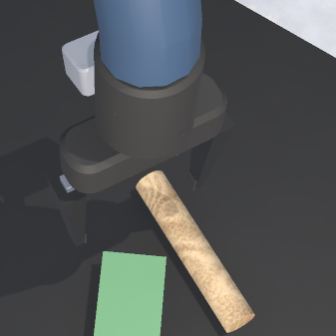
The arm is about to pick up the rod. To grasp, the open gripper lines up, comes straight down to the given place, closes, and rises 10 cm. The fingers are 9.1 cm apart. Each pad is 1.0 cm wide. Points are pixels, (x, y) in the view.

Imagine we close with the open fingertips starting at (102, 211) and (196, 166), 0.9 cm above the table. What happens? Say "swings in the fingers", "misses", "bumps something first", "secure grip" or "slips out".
secure grip
